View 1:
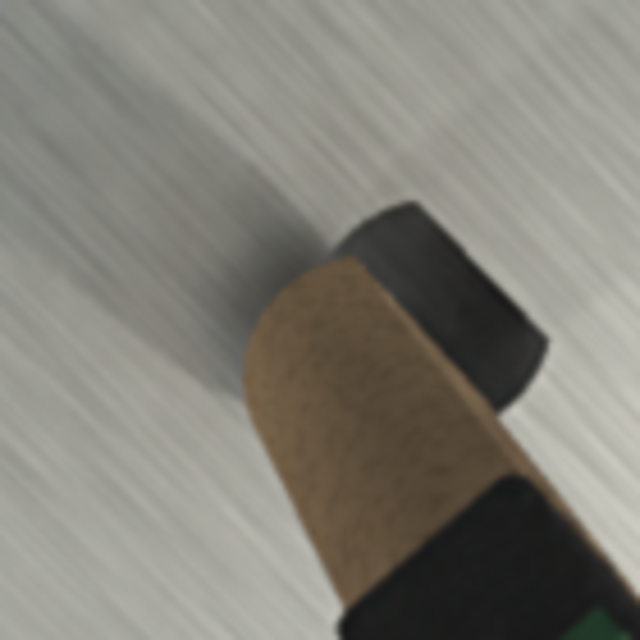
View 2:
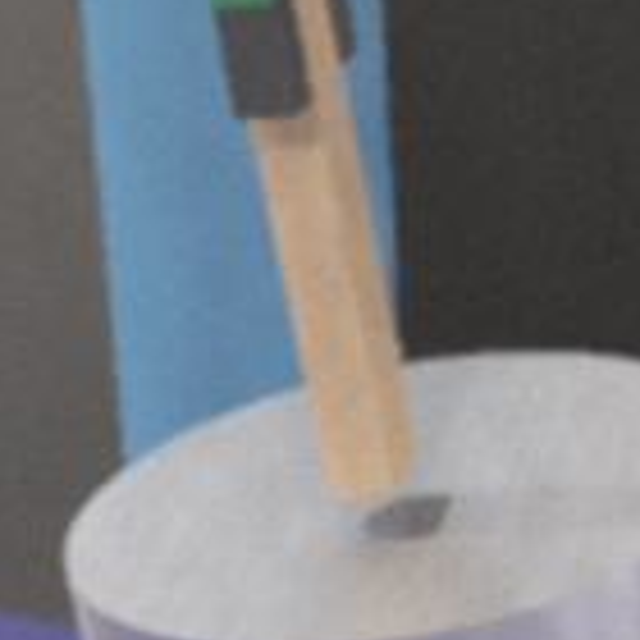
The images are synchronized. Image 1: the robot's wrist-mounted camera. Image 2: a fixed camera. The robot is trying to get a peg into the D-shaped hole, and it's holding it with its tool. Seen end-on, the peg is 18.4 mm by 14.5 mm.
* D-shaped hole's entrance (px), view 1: (430, 320)
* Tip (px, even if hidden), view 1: (364, 372)
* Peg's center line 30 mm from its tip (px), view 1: (450, 501)
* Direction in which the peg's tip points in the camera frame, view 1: [-0.05, -0.27, 0.96]
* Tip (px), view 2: (379, 474)
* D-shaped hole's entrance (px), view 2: (415, 517)
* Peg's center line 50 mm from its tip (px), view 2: (325, 214)
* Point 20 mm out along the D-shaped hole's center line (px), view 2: (395, 413)
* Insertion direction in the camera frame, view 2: [0.16, 0.91, 0.37]
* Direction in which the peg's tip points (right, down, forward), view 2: [0.17, 0.90, 0.41]
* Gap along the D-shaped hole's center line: 7.4 mm
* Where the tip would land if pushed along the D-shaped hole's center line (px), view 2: (386, 512)
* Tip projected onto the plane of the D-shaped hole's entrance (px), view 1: (349, 348)
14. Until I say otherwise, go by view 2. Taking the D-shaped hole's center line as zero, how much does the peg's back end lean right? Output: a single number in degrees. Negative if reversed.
-1
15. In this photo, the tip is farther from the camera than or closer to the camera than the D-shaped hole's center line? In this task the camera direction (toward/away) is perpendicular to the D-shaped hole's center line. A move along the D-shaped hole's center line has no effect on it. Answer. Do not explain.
Farther
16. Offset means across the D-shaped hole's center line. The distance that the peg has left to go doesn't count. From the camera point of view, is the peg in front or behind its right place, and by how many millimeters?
Behind, 4.5 mm
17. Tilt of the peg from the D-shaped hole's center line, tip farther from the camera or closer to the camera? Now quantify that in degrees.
Farther, 2°
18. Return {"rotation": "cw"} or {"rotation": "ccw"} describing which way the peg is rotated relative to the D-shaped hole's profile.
{"rotation": "cw"}
